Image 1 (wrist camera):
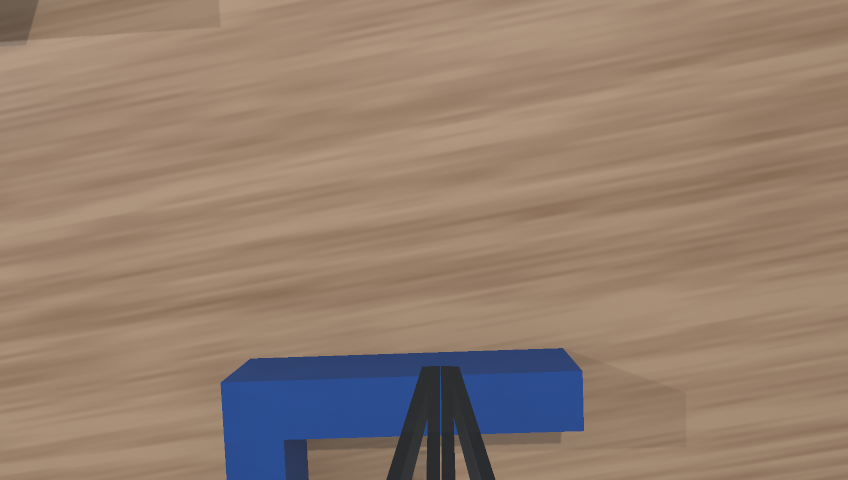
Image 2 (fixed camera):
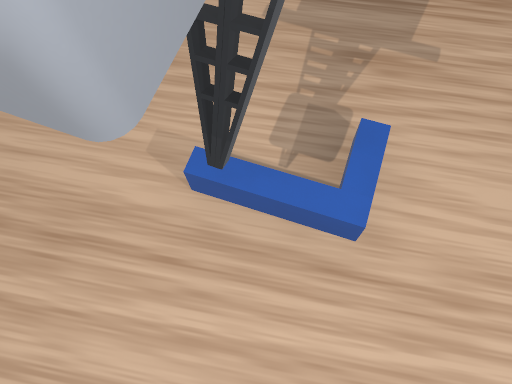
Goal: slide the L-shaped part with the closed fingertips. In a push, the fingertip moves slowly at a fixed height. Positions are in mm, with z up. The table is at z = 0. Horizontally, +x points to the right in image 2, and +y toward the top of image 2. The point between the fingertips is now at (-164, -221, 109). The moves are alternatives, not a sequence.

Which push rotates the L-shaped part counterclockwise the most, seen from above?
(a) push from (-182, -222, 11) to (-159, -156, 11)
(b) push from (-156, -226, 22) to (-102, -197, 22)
(b)

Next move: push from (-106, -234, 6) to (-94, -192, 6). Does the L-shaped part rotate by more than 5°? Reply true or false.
true

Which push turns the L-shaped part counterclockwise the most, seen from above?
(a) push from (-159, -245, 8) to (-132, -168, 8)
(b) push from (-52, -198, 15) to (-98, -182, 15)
(b)

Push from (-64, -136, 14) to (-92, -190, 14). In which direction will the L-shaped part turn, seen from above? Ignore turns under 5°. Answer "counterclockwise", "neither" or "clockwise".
clockwise

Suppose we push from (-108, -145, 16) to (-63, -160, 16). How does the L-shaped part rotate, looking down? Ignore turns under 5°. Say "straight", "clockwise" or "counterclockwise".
clockwise

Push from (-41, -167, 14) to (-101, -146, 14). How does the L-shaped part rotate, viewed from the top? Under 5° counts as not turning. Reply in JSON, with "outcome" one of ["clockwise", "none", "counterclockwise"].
{"outcome": "counterclockwise"}

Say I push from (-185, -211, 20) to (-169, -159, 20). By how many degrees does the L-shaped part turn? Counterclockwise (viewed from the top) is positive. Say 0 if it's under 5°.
-29

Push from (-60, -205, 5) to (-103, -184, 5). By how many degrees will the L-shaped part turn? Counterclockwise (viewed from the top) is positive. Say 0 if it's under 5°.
14

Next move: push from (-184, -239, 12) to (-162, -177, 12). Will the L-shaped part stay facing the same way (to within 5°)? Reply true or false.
false
